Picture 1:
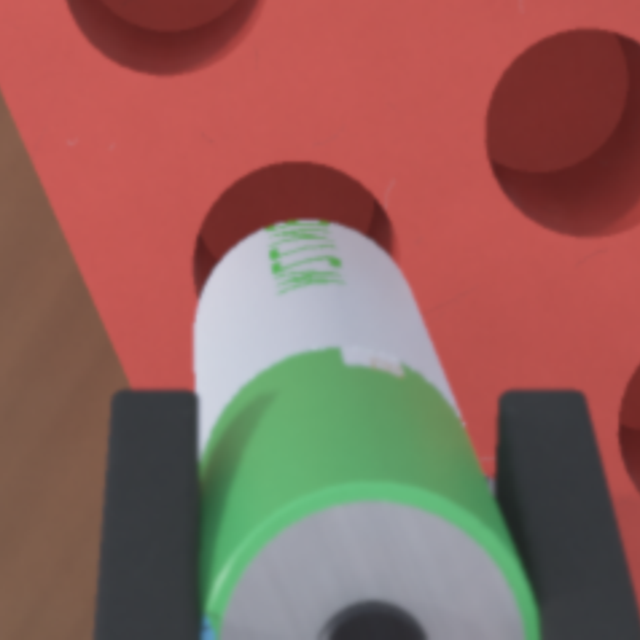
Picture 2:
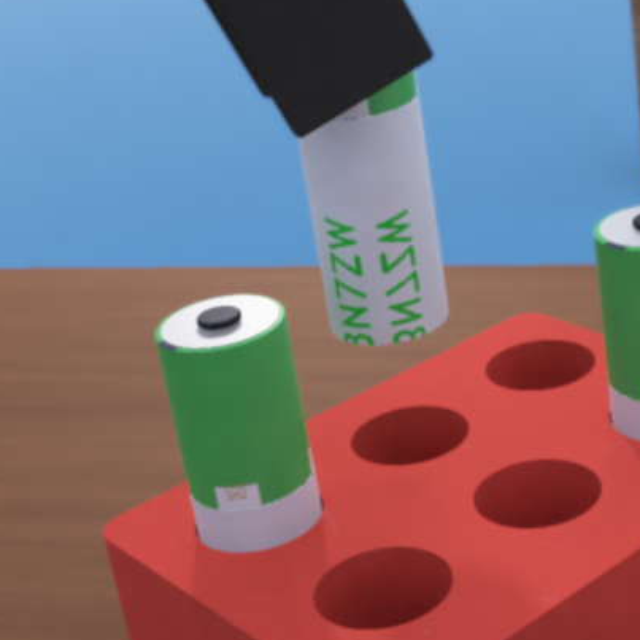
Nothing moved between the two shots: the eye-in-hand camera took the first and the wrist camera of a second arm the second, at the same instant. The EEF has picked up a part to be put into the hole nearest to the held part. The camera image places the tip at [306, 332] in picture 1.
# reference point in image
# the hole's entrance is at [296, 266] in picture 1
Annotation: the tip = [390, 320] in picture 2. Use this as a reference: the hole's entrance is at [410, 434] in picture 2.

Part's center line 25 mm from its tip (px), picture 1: [324, 419]
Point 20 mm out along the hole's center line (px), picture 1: [307, 319]
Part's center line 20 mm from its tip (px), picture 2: [373, 216]
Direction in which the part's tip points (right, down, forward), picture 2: [0.11, 0.92, 0.39]
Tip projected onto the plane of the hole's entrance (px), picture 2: [408, 434]
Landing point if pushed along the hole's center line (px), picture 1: [294, 269]
